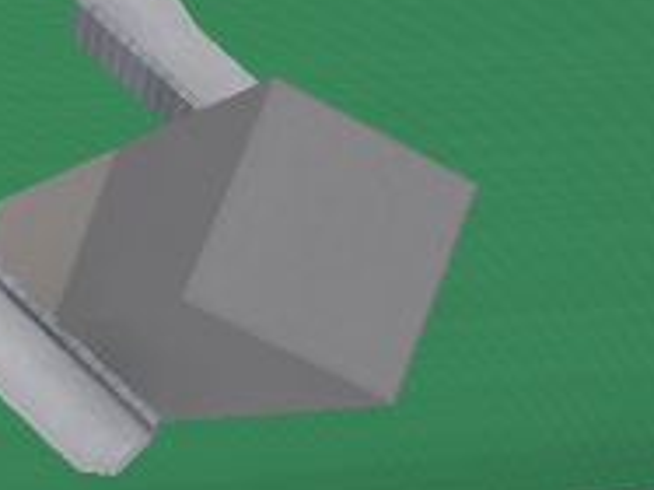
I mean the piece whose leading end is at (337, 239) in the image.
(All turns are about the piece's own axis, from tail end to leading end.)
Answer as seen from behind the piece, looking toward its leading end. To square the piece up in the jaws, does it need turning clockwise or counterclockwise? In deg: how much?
22.6 degrees counterclockwise
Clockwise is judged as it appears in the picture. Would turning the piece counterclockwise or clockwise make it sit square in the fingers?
clockwise
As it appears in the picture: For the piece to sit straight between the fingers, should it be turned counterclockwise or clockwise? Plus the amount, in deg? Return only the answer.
22.6 degrees clockwise
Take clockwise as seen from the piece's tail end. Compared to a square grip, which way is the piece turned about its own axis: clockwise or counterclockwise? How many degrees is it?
22.6 degrees clockwise
